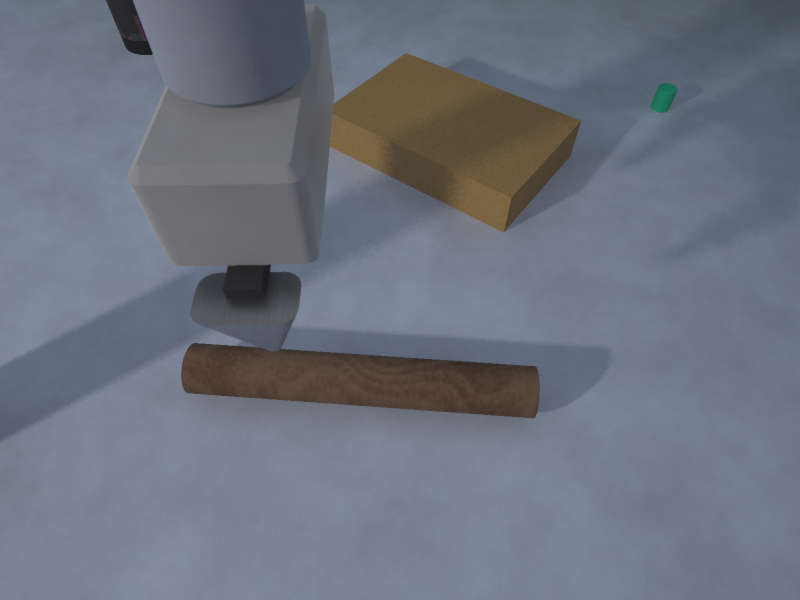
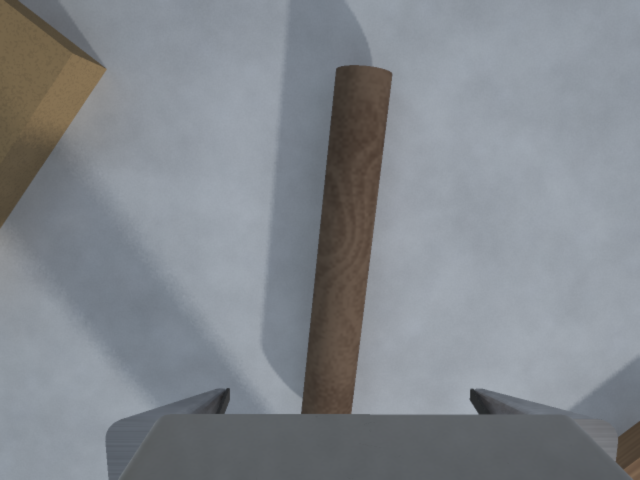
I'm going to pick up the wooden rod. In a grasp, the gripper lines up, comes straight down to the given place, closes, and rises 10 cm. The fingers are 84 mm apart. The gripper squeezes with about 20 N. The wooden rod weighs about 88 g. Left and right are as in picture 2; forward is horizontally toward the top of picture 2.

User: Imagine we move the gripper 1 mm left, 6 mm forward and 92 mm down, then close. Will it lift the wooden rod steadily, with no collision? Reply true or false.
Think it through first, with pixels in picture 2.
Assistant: Open fingertips: (261, 301) and (413, 301)
Their height above the table: 28 mm
Way in: clear.
The fingers overlap it by 2 mm from their tips.
They meet a corner or a slope.
That's too steep for friction to hold.
Answer: false
